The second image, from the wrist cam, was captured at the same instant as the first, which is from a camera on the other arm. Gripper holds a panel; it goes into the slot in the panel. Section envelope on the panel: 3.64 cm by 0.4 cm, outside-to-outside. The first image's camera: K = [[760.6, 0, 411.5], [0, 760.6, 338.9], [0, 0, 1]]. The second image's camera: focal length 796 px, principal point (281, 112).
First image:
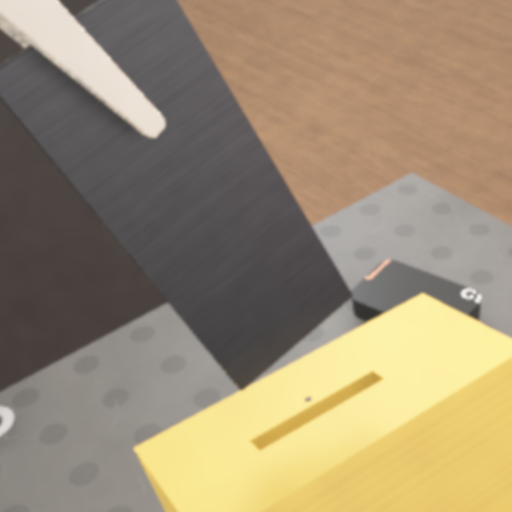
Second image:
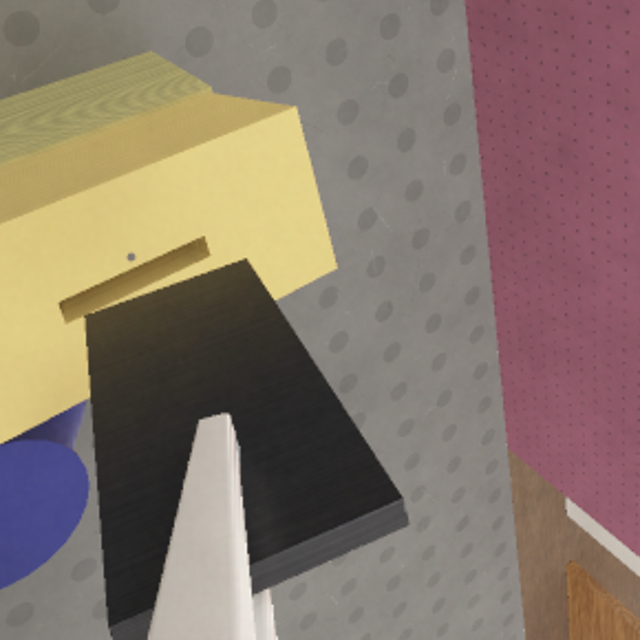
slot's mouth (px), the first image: (319, 408)
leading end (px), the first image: (295, 340)
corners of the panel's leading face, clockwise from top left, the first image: (235, 385), (345, 291), (354, 296), (242, 392)
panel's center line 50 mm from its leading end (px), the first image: (180, 175)
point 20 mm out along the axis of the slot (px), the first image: (299, 345)
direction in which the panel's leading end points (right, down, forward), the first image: [0.38, 0.68, 0.63]
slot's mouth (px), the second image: (138, 278)
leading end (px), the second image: (169, 293)
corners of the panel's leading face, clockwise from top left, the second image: (84, 314), (246, 257), (251, 273), (89, 331)
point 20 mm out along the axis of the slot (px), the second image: (169, 302)
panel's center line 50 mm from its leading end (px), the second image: (212, 417)
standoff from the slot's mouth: 21 mm
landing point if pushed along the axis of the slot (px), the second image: (137, 269)
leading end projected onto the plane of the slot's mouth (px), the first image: (316, 404)
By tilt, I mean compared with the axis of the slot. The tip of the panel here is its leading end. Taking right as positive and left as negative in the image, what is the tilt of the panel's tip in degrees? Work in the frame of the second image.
15°
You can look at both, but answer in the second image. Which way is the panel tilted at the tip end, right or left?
Right
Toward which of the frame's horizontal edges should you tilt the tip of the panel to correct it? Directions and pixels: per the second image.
Toward the bottom edge
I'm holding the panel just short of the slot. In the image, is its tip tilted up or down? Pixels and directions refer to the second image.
Up
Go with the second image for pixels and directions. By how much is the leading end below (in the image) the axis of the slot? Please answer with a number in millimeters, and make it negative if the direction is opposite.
-2
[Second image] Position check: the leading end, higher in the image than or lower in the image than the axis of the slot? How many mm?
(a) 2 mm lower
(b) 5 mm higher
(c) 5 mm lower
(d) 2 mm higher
d
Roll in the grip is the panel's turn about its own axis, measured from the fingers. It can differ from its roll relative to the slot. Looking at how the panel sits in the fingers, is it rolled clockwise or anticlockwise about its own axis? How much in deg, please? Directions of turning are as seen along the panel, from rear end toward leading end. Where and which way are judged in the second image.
0 deg
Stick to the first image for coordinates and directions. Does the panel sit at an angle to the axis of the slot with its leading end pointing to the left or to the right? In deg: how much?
right, 14 deg
